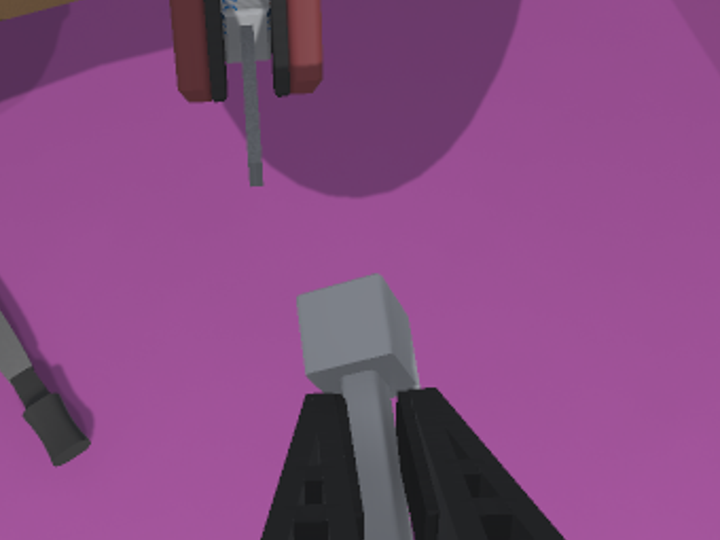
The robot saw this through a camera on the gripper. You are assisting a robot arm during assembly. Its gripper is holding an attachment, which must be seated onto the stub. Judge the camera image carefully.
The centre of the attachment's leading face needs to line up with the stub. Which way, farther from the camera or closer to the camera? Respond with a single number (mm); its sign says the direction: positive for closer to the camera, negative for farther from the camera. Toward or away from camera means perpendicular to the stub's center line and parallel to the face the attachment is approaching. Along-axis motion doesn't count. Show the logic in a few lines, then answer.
Leading end at (353, 306), stub at (255, 174)
Gap along the axis ≈ 25.2 mm
Pushed straight on, it lands at (338, 144)
Its miss has a component of 21.4 px closer to the camera
Scale that way ≈ 4.04 px/mm
Offset = 21.4 / 4.04 = 5.3 mm
Final answer: -5.3
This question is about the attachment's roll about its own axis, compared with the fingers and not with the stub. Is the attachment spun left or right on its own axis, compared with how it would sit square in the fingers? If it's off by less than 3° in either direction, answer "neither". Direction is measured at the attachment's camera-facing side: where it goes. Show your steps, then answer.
Across its leading end, its midline runs from (313, 316) to (395, 295)
Square in the fingers, that would run from (311, 310) to (396, 301)
So it's rolled about 20° left
Final answer: left
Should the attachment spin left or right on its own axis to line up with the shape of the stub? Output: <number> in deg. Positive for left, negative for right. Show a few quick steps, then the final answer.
Across its leading end, its midline runs from (313, 316) to (395, 295)
Matched to the stub, that would run from (311, 310) to (396, 301)
So it's rolled about 20° left
Final answer: -20
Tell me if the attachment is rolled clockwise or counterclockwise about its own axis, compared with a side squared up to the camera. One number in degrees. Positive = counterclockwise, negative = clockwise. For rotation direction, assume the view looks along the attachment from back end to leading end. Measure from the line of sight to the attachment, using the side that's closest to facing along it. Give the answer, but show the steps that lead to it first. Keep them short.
Across its leading end, its midline runs from (313, 316) to (395, 295)
Square to the camera, that would run from (311, 313) to (396, 299)
So it's rolled about 13° counterclockwise
Final answer: 13
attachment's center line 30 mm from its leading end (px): (386, 527)
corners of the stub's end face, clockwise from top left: (247, 163), (262, 162), (263, 185), (249, 186)
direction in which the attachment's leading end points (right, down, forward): [-0.08, -0.94, 0.33]
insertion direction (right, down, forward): [-0.04, -0.94, 0.33]
